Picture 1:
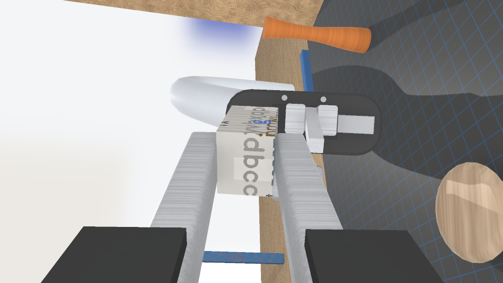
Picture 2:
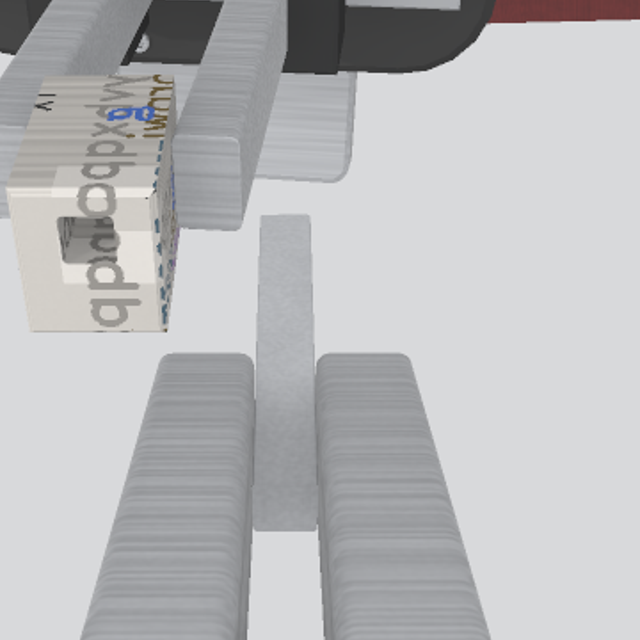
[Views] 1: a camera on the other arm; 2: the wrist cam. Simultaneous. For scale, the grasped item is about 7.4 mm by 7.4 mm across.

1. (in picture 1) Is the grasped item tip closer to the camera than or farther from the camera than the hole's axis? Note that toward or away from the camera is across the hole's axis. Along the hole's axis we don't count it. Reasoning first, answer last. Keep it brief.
Tip at (315, 145), hole at (254, 140)
Gap along the axis ≈ 0.4 mm
Pushed straight in, it lands at (315, 146)
Its miss has a component of 2.5 px farther from the camera
Scale that way ≈ 1.92 px/mm
Offset = 2.5 / 1.92 = 1.3 mm
So: Farther
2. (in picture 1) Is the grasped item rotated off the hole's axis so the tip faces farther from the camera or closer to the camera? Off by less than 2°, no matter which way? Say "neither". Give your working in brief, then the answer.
Tip at (315, 145)
50 mm back along its center line: (310, 116)
If it were straight, that would be at (310, 116)
The difference has a component of 0.4 px closer to the camera
At about 1.57 px/mm, that's 0.4 / 1.57 = 0.3 mm
Its back end leans asin(0.3 / 50) = 0° that way
So: neither
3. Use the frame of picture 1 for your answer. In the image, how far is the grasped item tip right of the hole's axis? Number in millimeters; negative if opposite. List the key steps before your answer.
Tip at (315, 145), hole at (254, 140)
Gap along the axis ≈ 0.4 mm
Pushed straight in, it lands at (315, 146)
Its miss has a component of 61.2 px right
Scale that way ≈ 2.06 px/mm
Offset = 61.2 / 2.06 = 29.7 mm
So: 29.7
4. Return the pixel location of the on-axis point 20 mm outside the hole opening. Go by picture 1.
(258, 128)
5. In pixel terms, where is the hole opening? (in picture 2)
(87, 241)
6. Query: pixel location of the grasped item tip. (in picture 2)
(285, 236)
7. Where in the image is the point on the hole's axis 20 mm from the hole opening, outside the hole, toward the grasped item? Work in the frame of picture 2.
(69, 318)
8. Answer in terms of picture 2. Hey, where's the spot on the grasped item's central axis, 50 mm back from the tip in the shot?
(285, 462)
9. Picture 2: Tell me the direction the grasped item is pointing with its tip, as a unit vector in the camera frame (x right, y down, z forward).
[0.00, -0.64, 0.77]
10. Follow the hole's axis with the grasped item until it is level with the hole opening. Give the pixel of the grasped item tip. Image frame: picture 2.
(285, 234)
